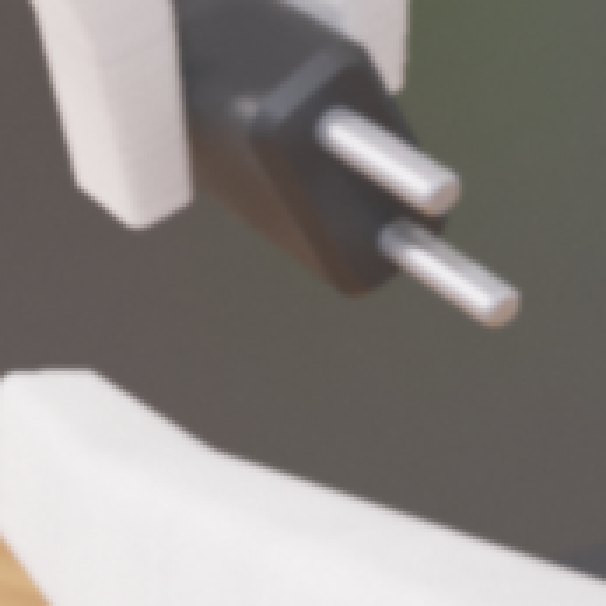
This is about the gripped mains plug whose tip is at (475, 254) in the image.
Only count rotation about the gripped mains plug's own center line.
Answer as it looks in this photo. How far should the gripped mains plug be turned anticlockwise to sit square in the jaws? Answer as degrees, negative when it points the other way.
-18
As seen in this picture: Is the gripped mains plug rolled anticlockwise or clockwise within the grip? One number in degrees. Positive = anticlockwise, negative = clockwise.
+18
